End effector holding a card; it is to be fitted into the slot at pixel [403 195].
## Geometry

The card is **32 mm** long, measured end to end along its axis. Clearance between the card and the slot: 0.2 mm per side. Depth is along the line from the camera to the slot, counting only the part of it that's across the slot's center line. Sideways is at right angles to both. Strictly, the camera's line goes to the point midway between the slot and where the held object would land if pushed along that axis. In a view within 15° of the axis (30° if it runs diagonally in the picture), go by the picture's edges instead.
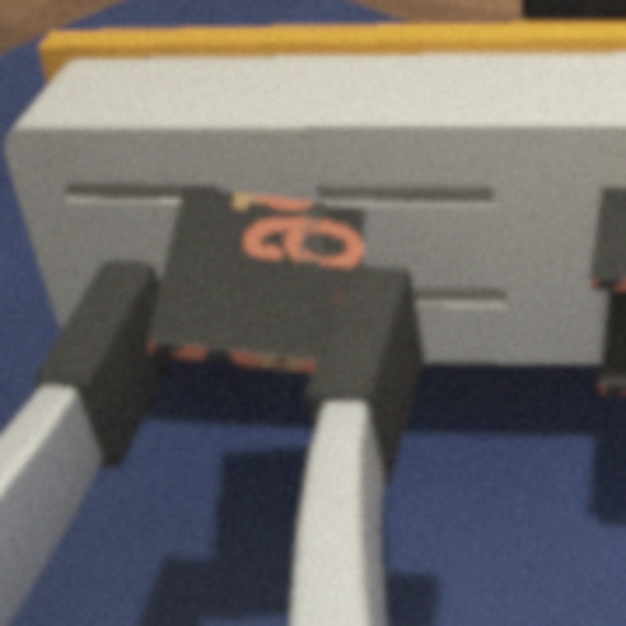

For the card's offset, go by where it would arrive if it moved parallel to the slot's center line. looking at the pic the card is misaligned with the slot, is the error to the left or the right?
to the left

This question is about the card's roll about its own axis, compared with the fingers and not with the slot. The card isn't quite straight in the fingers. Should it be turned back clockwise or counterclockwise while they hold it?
It should be turned back counterclockwise, 15 degrees.

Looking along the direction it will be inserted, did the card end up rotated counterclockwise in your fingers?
No

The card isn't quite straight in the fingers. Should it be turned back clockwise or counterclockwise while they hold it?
It should be turned back counterclockwise, 15 degrees.

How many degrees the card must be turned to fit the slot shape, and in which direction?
15° counterclockwise

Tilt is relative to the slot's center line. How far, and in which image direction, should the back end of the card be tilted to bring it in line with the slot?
10° to the left
